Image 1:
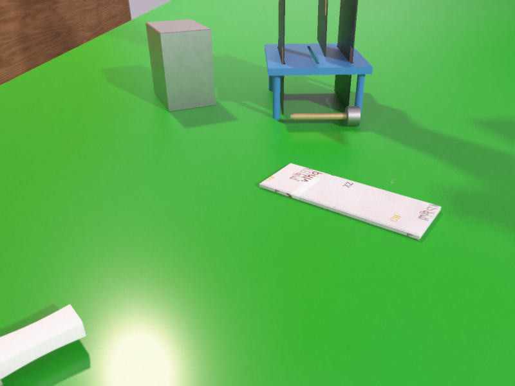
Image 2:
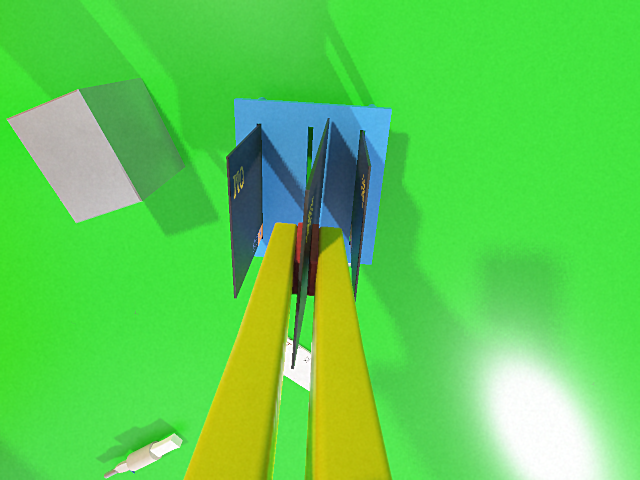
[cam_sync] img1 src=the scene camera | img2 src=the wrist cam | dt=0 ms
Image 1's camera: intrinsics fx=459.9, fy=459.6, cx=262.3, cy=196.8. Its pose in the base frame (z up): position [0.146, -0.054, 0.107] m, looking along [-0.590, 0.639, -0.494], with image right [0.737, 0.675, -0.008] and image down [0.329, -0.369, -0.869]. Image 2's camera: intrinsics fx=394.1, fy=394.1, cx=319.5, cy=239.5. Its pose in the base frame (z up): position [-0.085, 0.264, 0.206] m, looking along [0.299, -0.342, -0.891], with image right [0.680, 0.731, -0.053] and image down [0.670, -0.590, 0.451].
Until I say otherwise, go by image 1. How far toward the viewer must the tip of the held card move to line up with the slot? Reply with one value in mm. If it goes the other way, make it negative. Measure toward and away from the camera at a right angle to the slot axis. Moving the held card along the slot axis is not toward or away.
6
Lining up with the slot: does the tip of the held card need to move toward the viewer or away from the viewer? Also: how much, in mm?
Toward, 6 mm
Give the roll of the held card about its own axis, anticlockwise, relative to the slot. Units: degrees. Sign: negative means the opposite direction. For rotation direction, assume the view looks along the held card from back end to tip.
-2
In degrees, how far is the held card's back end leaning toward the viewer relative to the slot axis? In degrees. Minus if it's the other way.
1
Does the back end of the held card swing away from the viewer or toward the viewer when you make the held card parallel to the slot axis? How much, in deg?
Away, 1°
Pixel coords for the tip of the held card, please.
[321, 47]
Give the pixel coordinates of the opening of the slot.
[312, 54]
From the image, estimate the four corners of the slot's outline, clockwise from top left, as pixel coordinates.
[306, 46], [309, 46], [319, 63], [316, 63]
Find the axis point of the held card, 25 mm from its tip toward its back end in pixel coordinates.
[322, 9]
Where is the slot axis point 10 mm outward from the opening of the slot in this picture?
[313, 39]
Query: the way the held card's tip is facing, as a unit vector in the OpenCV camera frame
[0.03, 0.86, 0.50]
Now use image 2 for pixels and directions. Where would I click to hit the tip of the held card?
[322, 180]
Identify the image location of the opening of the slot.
[308, 188]
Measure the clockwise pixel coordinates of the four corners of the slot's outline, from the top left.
[308, 127], [313, 127], [308, 241], [303, 241]
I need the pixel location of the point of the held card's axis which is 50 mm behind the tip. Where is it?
[312, 229]
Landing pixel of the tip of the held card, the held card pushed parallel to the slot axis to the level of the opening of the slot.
[322, 177]
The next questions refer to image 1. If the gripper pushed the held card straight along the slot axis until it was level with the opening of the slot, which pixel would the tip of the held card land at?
[320, 52]
